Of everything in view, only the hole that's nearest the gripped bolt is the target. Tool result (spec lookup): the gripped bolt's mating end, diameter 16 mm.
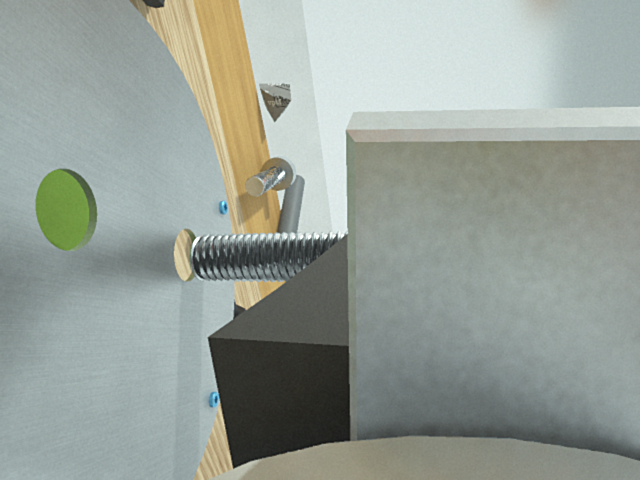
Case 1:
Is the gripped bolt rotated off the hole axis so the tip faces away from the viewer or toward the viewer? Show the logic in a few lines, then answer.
If it were straight, the gripped bolt would be seen about 65° from end-on
It's seen about 57° from end-on
Its tail end leans 65 - 57 = 8° toward the viewer, so its tip points away from the viewer
So: Away

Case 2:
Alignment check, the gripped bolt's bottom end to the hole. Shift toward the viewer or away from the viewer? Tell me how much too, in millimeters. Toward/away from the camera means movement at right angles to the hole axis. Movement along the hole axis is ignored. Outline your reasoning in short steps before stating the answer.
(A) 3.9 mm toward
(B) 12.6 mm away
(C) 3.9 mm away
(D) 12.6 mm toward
Tip at x=201, y=257, hole at x=187, y=255
Gap along the axis ≈ 3.1 mm
Pushed straight in, it lands at x=193, y=258
Its miss has a component of 5.5 px away from the viewer
Scale that way ≈ 1.41 px/mm
Offset = 5.5 / 1.41 = 3.9 mm
So: A
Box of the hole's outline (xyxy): [174, 228, 199, 281]
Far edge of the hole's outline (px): x=199, y=254
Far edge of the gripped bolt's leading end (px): x=213, y=257
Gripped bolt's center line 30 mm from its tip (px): x=284, y=257
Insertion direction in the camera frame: [-0.98, 0.04, 0.18]
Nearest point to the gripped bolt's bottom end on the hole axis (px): x=196, y=254
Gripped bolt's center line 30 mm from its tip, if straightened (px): x=288, y=254
